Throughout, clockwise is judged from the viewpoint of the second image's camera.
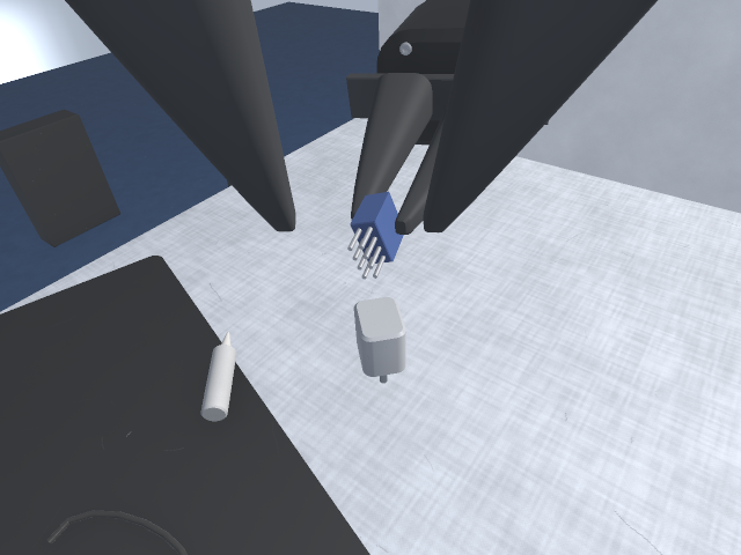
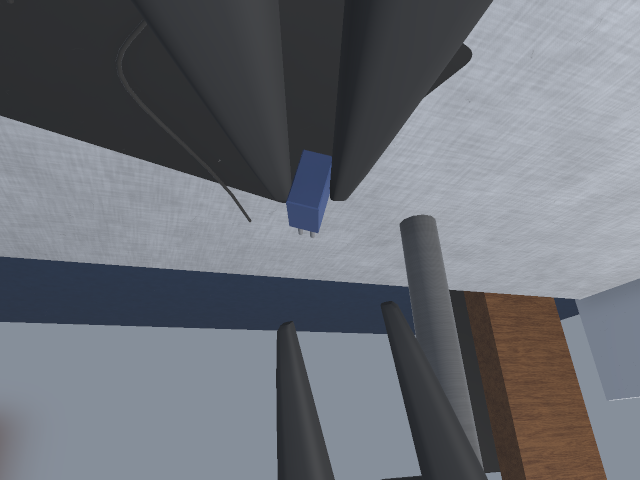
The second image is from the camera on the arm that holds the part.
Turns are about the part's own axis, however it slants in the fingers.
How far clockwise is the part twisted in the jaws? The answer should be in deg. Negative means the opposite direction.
15
